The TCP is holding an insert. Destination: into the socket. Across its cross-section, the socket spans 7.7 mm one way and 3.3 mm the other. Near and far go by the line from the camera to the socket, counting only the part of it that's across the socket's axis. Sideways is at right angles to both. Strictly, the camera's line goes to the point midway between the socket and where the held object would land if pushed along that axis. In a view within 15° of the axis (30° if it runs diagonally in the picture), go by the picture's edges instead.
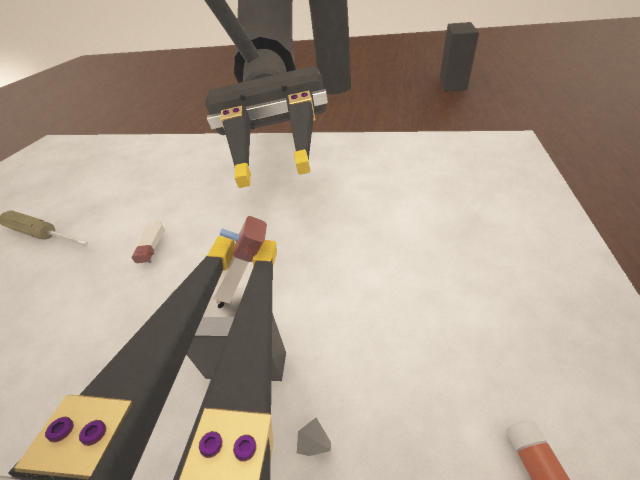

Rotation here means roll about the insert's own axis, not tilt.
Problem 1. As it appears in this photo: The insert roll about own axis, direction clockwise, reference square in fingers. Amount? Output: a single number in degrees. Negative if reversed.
-7.2
